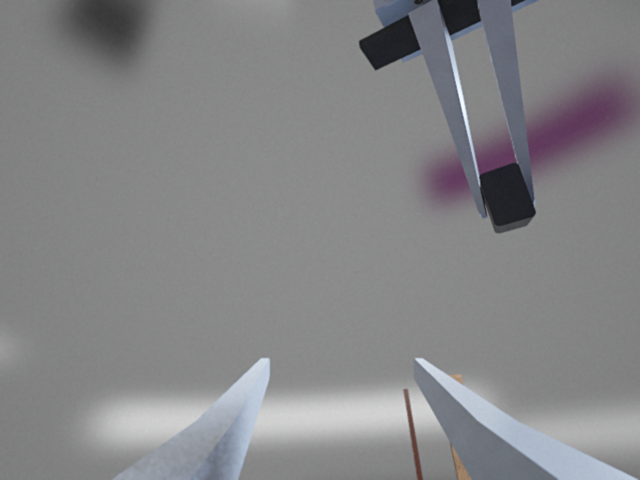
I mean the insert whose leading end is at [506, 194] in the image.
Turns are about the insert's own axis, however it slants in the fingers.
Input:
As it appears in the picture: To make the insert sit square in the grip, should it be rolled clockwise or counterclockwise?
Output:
Clockwise

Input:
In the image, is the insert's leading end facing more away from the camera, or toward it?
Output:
Toward

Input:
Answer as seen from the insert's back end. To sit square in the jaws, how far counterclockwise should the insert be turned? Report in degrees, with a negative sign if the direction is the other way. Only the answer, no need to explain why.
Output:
5
